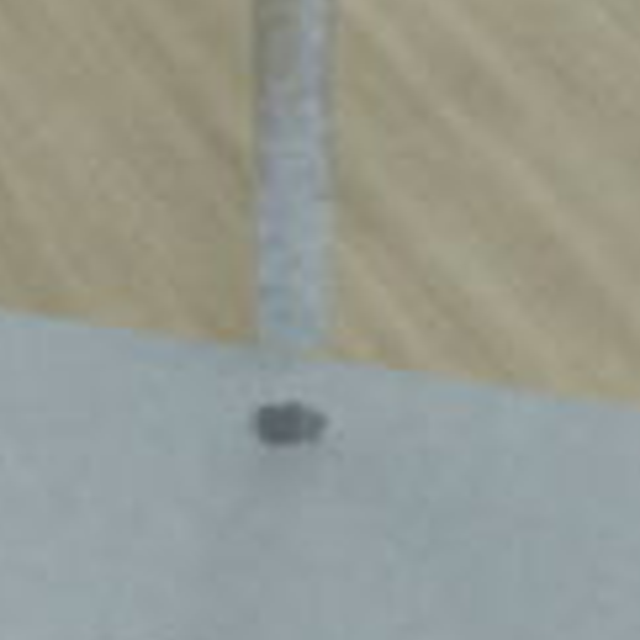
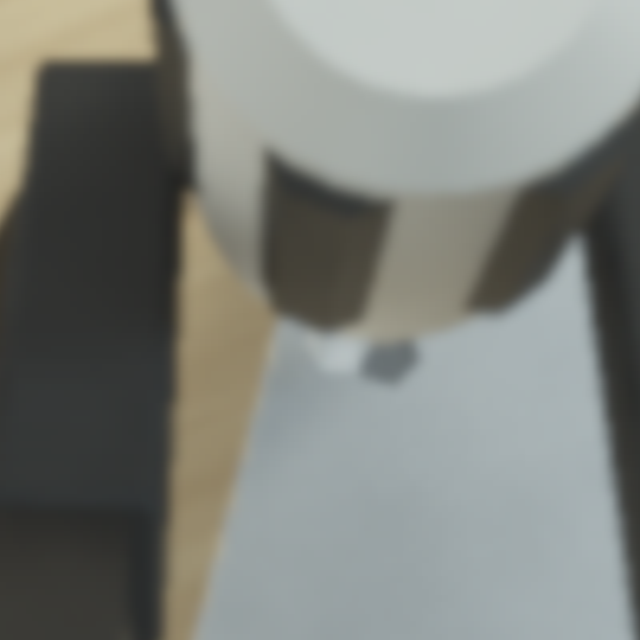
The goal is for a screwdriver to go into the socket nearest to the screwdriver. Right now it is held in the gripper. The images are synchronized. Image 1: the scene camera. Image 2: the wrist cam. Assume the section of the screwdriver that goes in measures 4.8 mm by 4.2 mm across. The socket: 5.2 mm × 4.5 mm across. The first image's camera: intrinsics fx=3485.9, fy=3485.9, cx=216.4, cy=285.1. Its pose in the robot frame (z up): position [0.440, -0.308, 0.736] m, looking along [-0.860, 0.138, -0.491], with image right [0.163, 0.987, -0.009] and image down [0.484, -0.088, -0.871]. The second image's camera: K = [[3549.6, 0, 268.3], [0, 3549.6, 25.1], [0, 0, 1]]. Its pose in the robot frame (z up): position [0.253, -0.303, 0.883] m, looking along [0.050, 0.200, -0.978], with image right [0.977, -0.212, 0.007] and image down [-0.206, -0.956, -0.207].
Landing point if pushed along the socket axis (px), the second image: x=338, y=348
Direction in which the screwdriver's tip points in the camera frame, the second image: [-0.01, 0.21, 0.98]
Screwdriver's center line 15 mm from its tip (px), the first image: x=294, y=107
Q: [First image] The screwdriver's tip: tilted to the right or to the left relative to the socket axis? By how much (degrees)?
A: 0 degrees
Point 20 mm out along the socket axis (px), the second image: x=397, y=317
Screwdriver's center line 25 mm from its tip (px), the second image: x=350, y=295
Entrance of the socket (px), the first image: x=286, y=423
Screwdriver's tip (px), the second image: x=339, y=341
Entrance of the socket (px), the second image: x=386, y=352
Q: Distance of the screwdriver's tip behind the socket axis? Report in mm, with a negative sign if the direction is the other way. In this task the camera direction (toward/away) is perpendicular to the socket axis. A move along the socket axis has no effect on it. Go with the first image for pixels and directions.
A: 3
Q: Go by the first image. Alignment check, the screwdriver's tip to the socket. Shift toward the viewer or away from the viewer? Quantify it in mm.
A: 3 mm toward
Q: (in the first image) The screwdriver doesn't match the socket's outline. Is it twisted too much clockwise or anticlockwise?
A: anticlockwise
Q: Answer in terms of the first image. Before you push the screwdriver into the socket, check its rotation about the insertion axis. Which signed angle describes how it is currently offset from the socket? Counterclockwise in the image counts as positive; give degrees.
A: +14°
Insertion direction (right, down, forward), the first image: [0.01, 0.87, 0.49]
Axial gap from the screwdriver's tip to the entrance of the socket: 4 mm
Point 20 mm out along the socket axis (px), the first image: x=286, y=116
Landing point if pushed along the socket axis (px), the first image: x=293, y=393
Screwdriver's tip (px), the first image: x=294, y=337
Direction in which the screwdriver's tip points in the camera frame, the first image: [0.01, 0.87, 0.49]
